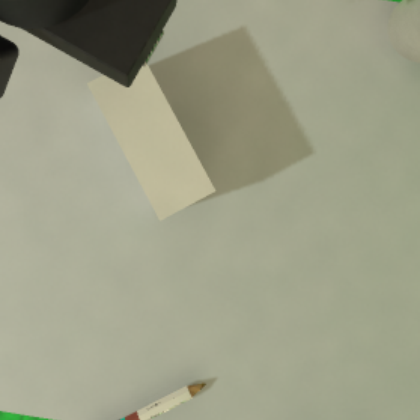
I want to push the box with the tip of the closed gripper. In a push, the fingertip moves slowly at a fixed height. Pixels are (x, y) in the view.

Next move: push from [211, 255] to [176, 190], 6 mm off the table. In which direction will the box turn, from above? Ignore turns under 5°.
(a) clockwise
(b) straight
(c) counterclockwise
b
